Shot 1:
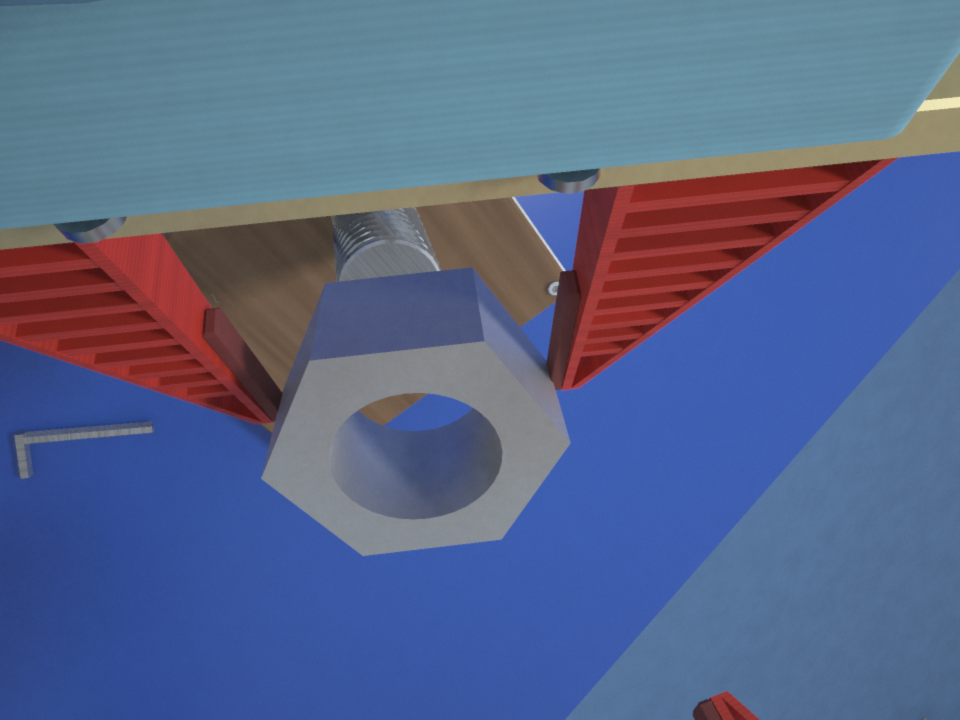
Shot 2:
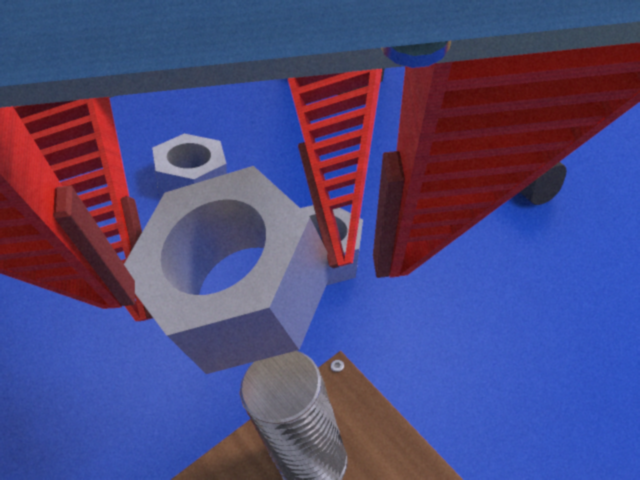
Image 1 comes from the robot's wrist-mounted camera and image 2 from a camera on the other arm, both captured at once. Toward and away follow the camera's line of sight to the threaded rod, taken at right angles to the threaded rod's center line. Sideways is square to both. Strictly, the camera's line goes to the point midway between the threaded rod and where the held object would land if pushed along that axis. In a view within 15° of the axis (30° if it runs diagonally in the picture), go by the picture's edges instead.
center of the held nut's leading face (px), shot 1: (415, 375)
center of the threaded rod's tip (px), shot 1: (391, 289)
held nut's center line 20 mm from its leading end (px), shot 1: (416, 458)
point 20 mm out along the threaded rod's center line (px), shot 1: (401, 332)
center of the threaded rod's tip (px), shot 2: (279, 383)
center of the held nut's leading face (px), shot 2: (246, 291)
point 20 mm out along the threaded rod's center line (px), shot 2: (264, 347)
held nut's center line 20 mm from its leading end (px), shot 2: (213, 246)
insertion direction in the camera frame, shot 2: [0.16, 0.62, 0.77]
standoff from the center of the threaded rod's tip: 41.1 mm
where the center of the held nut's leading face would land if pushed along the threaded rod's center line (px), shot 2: (280, 373)
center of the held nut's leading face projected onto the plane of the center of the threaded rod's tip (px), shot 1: (391, 276)
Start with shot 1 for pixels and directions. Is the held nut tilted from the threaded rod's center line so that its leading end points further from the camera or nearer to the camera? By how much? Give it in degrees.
nearer, 3°
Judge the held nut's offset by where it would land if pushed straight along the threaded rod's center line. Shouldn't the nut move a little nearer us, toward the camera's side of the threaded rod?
No
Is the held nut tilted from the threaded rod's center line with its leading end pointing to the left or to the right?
right
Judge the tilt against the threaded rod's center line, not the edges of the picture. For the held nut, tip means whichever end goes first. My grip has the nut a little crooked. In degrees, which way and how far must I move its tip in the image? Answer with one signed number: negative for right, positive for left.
8°
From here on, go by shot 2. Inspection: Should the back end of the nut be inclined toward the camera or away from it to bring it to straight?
The back end should be inclined 2° away from the camera.
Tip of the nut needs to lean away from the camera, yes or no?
No
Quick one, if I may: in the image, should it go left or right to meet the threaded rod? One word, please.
left
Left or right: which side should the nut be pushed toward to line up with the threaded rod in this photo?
left
